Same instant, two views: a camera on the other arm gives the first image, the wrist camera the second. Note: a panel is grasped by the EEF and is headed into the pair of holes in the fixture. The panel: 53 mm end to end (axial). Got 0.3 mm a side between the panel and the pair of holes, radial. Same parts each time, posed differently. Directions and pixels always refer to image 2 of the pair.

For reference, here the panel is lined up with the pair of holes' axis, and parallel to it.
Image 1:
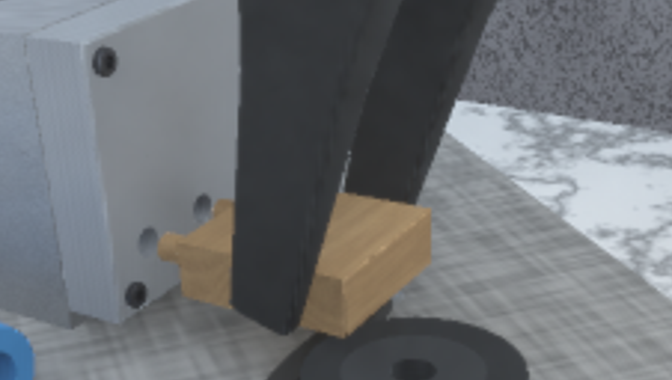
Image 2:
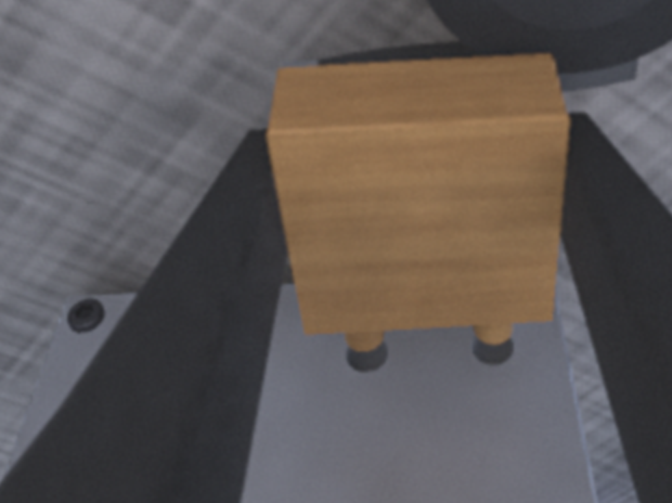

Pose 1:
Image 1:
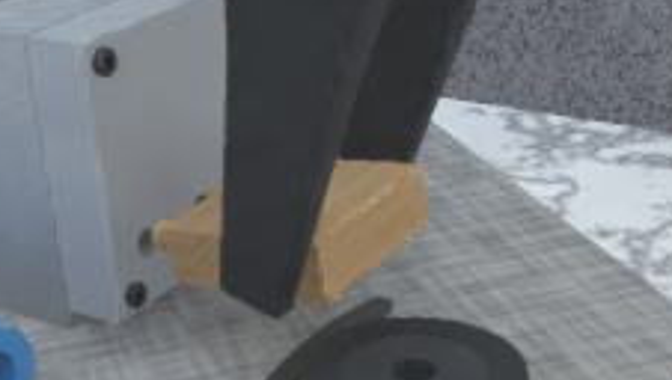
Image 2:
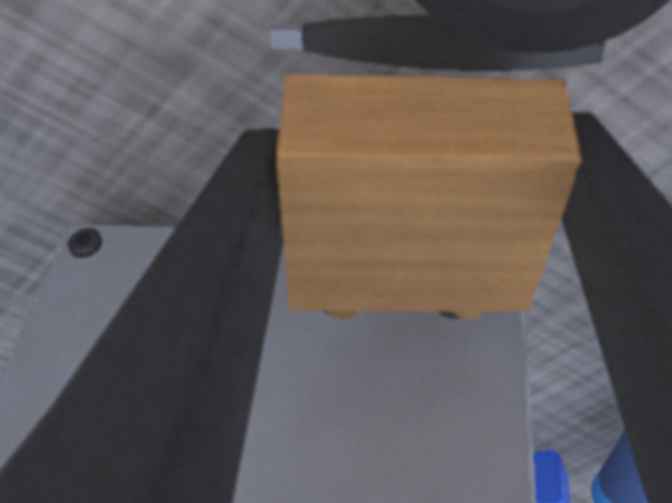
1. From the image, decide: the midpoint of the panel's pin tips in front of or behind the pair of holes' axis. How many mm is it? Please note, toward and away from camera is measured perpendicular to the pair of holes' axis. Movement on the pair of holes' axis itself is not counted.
5.2 mm in front
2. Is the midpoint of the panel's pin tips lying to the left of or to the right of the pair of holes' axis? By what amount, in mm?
1.8 mm right
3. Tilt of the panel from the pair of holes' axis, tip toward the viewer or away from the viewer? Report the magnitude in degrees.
8° away
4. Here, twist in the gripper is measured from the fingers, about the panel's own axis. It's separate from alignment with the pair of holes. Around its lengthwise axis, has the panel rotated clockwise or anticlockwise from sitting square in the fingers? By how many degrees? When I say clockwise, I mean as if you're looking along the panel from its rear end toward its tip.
1° clockwise
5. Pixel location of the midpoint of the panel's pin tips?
(405, 302)

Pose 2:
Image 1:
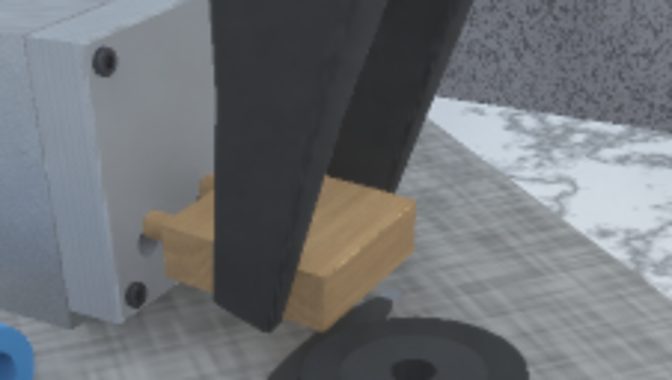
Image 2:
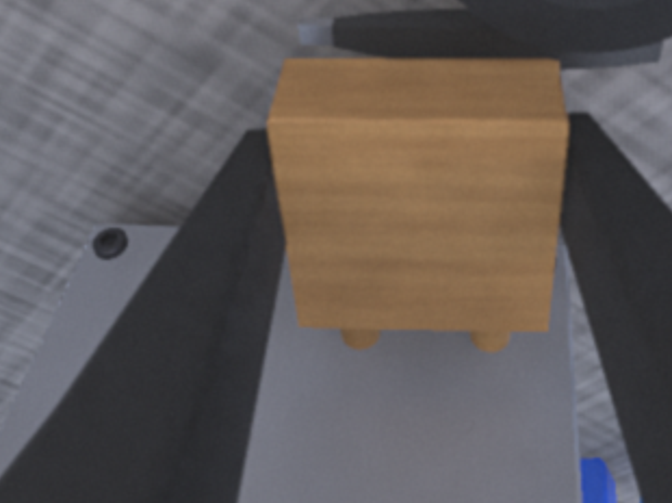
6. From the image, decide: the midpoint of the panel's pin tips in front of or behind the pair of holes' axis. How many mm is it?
4.9 mm in front
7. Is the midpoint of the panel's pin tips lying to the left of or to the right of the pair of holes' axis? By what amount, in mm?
1.7 mm left
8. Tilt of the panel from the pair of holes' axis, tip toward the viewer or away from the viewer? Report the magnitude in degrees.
5° toward
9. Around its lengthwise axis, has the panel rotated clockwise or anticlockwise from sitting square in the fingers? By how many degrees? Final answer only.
4° clockwise
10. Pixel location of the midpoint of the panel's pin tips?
(425, 335)

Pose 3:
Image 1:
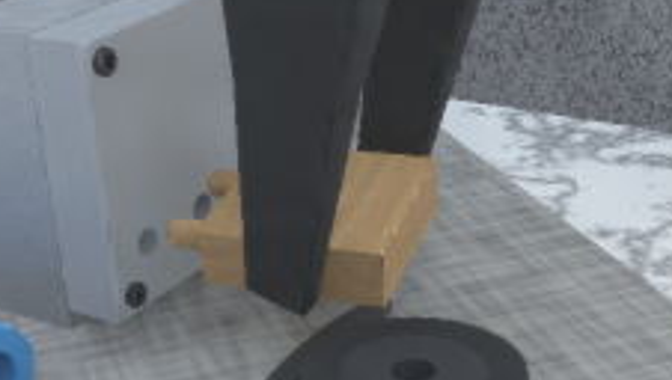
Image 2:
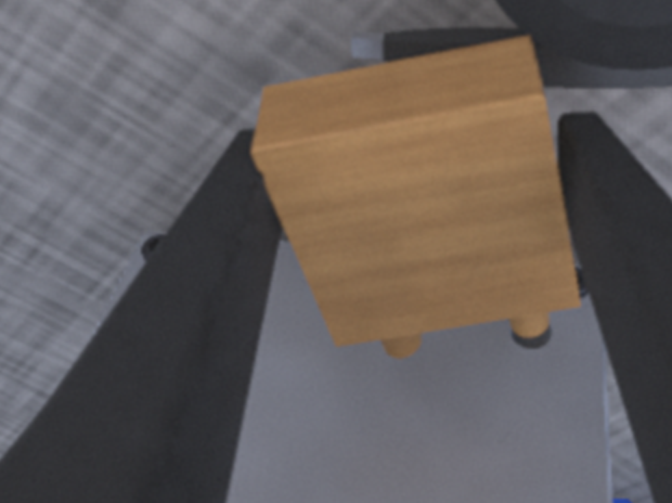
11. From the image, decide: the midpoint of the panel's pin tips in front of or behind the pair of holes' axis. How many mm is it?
5.7 mm in front
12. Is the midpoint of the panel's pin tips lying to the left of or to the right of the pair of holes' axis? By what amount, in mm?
0.5 mm left
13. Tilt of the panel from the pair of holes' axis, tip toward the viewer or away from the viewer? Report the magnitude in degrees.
1° toward
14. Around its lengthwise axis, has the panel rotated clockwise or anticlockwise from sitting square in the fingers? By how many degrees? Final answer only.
0°
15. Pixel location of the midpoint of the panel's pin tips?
(466, 332)

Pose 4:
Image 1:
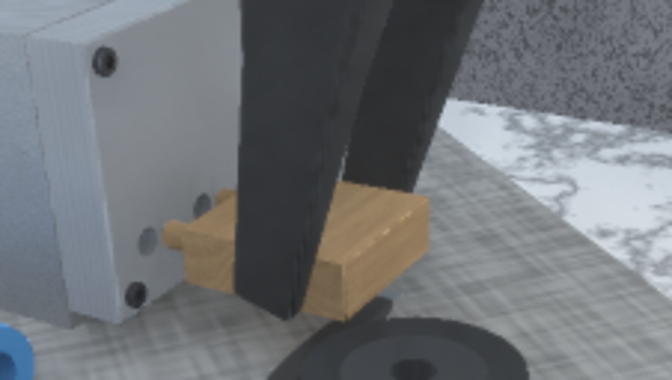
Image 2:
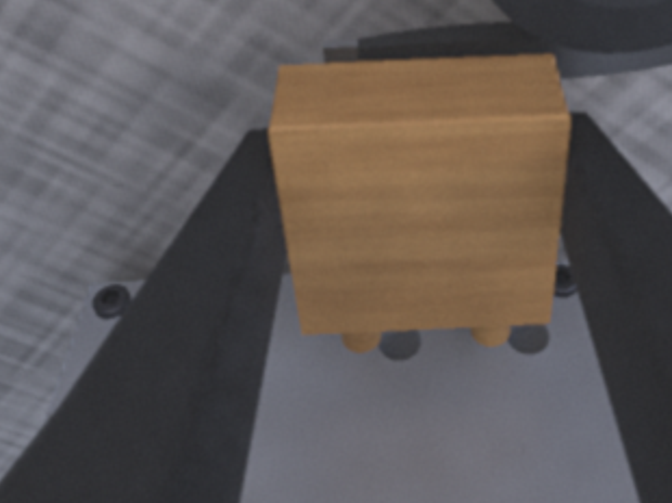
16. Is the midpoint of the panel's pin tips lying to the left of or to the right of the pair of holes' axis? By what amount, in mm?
6.4 mm left
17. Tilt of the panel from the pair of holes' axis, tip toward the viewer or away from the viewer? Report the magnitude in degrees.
0°
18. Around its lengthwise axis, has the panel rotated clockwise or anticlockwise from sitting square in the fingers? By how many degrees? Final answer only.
0°
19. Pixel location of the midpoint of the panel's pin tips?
(425, 334)

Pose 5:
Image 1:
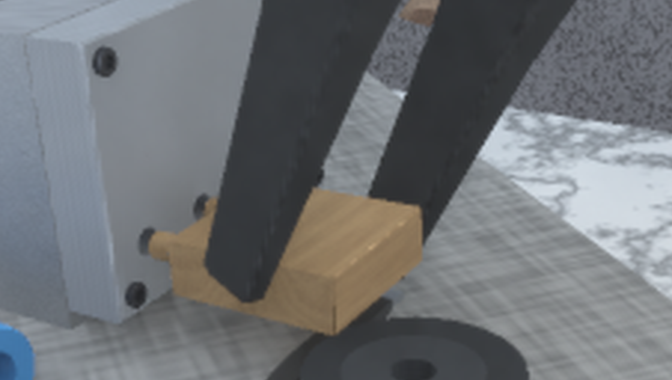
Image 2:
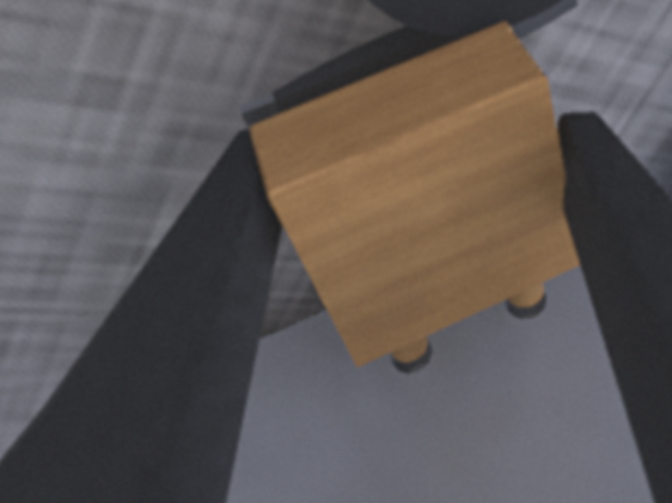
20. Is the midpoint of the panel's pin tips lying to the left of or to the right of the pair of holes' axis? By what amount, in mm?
0.2 mm right
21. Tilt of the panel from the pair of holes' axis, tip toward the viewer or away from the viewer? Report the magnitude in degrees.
0°
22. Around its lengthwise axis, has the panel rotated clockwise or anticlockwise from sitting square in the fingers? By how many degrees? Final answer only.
17° anticlockwise
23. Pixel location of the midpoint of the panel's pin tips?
(467, 317)
